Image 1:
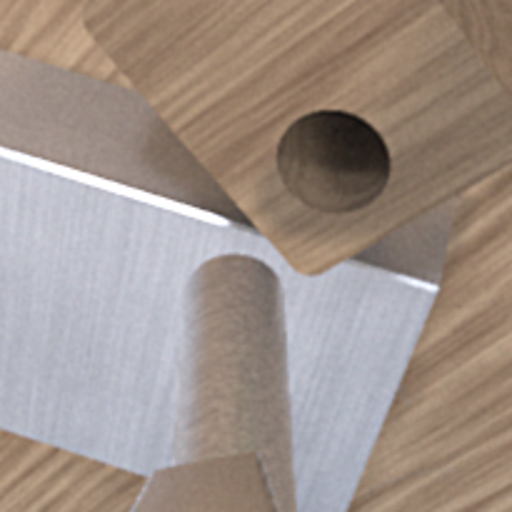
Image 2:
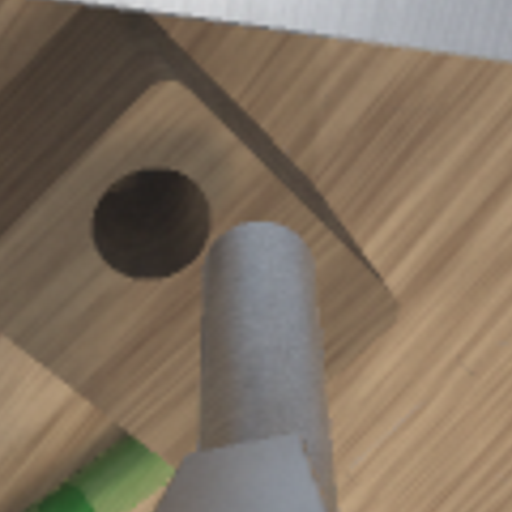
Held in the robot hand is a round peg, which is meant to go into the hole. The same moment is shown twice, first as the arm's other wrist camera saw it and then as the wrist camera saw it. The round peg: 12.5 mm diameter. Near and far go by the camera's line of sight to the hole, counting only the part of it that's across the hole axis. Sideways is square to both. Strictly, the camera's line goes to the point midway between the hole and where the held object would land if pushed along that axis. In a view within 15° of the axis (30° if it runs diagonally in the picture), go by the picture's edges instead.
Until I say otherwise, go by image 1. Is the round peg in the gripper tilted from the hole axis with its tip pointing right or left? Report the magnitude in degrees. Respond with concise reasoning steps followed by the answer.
Tip at [233, 298]
20 mm back along its center line: [233, 391]
If it were straight, that would be at [192, 398]
The difference has a component of 35.8 px right
At about 8.93 px/mm, that's 35.8 / 8.93 = 4.0 mm
Its tail end leans asin(4.0 / 20) = 12° that way, so its tip points left
Final answer: 12° left
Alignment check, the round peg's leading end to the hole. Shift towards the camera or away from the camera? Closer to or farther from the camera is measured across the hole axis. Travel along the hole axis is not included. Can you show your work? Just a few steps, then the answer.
Image 1: tip at [233, 298], hole at [333, 163]
Image 2: tip at [259, 271], hole at [152, 225]
Let g be the gap along the axis, d the offset away from image 1's camera, and s the offset to the right in image 1
s ≈ -5.7 mm
In image 1 it looks 19.3 mm out along the axis: 0.5 g + 0.87 d + 0.03 s = 19.3
In image 2 it looks 9.4 mm out along the axis: 0.44 g - 0.73 d - 0.52 s = 9.4
Solving: g = 26.5 mm, d = 7.2 mm
Final answer: towards
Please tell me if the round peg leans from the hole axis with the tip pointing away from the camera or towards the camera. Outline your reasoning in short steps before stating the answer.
Tip at [233, 298]
20 mm back along its center line: [233, 391]
If it were straight, that would be at [192, 398]
The difference has a component of 17.2 px towards the camera
At about 6.67 px/mm, that's 17.2 / 6.67 = 2.6 mm
Its tail end leans asin(2.6 / 20) = 7° that way, so its tip points away from the camera
Final answer: away
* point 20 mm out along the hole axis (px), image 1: [305, 241]
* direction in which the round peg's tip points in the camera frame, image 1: [0.02, -0.61, 0.79]
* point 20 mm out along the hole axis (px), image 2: [183, 294]
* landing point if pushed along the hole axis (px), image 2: [208, 180]
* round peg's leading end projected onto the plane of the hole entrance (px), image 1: [277, 190]
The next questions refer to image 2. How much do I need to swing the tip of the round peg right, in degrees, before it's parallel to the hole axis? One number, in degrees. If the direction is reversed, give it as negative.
-14
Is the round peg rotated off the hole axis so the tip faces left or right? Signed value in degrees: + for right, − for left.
14
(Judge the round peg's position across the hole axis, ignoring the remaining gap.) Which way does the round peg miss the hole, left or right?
right
